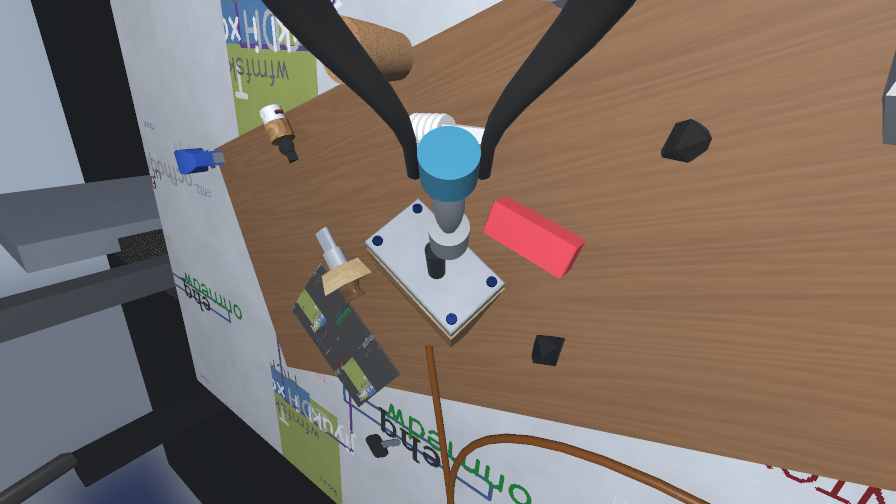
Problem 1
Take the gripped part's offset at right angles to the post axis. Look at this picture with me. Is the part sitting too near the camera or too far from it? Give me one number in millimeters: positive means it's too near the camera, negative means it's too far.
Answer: -3.6 mm
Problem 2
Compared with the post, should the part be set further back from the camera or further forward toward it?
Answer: Further forward
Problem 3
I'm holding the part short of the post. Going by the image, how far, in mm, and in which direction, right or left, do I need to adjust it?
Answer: 7.0 mm, left
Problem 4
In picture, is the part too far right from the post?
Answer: Yes
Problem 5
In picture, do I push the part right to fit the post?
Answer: No
